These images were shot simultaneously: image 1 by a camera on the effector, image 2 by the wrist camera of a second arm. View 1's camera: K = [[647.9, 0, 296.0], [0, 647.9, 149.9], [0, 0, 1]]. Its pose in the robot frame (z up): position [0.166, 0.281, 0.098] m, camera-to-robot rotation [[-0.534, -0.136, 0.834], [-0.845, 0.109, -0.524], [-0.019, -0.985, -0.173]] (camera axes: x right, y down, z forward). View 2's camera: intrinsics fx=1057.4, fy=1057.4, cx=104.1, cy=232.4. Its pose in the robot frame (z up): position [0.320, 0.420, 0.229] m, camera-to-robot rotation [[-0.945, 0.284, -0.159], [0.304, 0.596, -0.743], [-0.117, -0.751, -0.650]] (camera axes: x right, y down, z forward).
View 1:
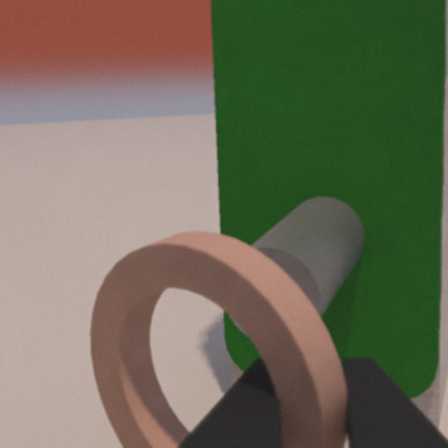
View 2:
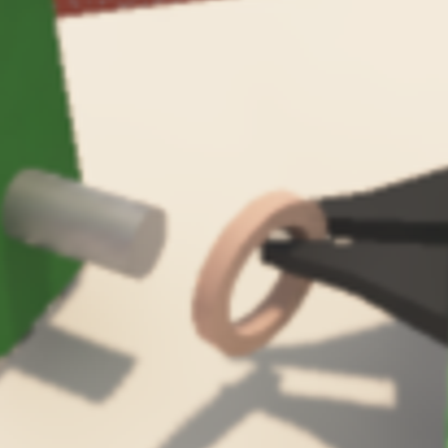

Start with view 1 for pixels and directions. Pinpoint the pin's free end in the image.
(270, 297)

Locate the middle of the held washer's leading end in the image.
(222, 369)

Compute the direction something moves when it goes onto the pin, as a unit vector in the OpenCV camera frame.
[0.30, -0.17, 0.94]

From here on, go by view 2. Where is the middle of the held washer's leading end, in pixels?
(250, 268)

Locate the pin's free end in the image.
(149, 243)

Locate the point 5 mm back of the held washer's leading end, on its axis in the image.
(266, 277)

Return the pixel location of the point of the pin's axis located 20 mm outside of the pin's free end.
(218, 266)

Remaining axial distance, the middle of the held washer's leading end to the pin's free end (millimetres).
27.5 mm

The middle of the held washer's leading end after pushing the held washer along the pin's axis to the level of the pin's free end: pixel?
(153, 237)

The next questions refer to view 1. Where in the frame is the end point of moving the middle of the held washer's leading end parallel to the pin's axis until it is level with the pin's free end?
(282, 297)

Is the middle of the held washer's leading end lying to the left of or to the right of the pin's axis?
right

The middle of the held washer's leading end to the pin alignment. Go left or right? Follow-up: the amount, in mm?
left, 2.3 mm

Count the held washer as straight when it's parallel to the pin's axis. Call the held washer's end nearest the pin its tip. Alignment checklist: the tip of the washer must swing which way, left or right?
left

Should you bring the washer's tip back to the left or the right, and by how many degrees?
The left, 15°

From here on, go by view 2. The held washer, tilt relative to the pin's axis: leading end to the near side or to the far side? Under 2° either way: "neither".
far side

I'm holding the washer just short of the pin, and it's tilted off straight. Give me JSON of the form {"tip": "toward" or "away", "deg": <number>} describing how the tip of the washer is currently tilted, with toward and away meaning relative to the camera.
{"tip": "away", "deg": 10}
